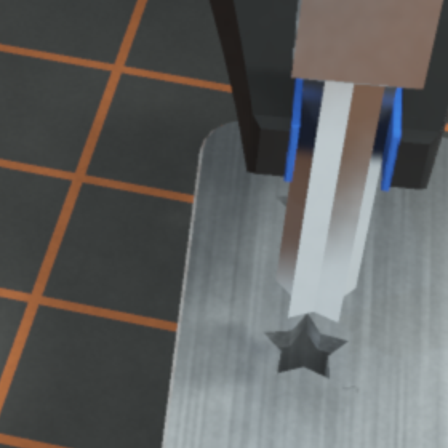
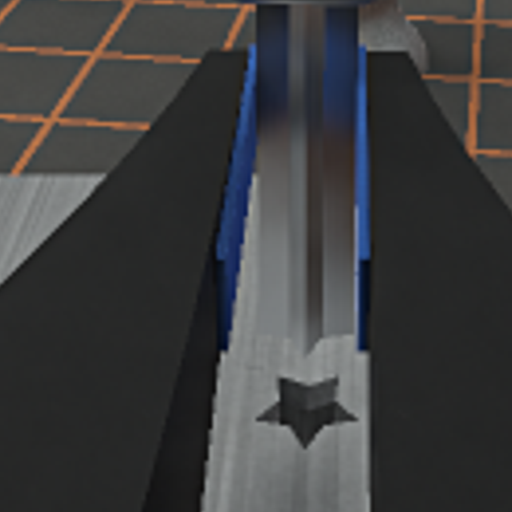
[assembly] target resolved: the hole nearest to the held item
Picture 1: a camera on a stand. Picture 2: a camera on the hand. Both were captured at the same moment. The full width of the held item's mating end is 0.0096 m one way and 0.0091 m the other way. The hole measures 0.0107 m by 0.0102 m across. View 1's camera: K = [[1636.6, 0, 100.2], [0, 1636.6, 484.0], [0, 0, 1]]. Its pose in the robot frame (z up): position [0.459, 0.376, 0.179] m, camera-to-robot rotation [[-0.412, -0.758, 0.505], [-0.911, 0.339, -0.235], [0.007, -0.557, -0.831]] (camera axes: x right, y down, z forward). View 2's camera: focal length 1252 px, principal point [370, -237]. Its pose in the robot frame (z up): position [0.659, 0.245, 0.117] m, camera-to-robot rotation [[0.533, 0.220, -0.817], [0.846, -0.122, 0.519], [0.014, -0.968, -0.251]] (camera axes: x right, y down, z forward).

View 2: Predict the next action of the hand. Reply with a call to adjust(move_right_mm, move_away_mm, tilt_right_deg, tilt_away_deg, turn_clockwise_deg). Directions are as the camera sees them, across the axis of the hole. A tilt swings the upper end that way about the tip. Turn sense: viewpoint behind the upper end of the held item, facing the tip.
adjust(0.0, 0.0, 0, 0, 0)

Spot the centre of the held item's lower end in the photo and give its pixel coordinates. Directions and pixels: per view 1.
[314, 293]

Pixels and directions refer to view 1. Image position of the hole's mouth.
[305, 347]

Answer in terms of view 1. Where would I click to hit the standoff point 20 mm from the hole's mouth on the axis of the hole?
[324, 237]

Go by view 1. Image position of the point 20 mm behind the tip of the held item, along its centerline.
[335, 174]

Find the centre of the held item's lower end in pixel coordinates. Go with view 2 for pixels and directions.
[306, 323]

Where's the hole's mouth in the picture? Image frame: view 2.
[306, 407]

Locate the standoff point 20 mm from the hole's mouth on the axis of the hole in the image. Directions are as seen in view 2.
[307, 239]

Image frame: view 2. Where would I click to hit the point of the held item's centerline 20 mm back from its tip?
[307, 148]

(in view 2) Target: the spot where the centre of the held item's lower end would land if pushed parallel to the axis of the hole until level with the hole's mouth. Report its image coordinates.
[306, 407]

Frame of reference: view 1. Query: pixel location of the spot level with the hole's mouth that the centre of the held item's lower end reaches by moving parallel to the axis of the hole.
[305, 347]
